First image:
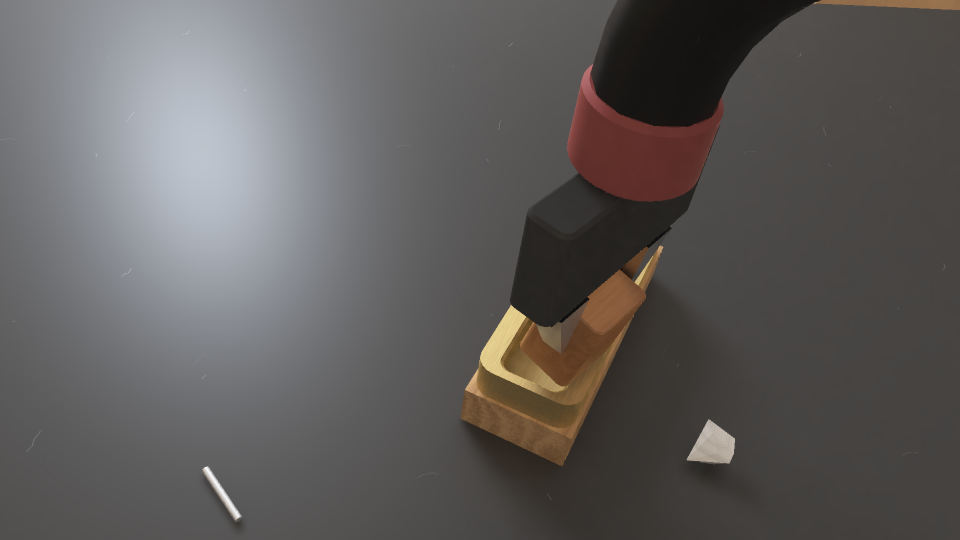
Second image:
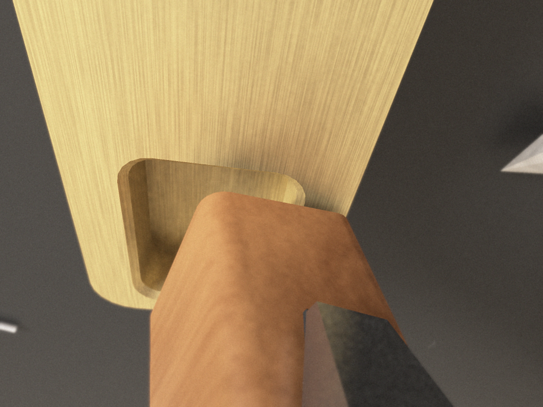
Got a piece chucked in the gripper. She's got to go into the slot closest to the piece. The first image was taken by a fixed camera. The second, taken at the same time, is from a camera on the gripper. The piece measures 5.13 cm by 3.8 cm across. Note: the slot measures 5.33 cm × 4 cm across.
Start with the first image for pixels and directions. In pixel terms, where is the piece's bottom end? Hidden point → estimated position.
[564, 347]
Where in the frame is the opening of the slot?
[547, 348]
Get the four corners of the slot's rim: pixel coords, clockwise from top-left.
[534, 308], [592, 333], [561, 392], [500, 365]
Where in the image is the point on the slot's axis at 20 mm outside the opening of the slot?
[552, 328]
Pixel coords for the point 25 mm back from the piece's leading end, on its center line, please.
[580, 323]
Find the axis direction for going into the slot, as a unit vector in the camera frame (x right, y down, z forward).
[-0.11, 0.69, 0.72]
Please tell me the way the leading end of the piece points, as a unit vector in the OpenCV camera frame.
[-0.30, 0.62, 0.72]
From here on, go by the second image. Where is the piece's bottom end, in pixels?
[244, 271]
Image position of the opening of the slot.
[209, 247]
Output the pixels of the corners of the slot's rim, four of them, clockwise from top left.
[123, 161], [301, 182], [268, 305], [140, 295]
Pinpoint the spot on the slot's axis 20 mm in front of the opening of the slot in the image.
[200, 313]
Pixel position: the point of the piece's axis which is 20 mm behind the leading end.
[258, 342]
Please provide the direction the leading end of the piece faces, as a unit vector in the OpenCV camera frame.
[-0.21, -0.68, 0.70]
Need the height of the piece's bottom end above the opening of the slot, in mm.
7
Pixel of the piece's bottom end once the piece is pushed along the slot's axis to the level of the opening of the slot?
[245, 249]
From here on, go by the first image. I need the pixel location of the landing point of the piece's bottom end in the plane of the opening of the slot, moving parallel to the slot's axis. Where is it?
[562, 354]
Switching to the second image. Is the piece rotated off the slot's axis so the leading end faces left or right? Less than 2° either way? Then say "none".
left
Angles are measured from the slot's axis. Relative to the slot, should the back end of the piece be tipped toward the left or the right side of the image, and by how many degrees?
Toward the left side, 11.8 degrees
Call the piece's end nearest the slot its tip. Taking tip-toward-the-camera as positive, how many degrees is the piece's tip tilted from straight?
-2.1 degrees
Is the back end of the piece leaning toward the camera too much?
Yes
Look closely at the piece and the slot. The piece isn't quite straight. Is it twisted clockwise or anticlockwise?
clockwise
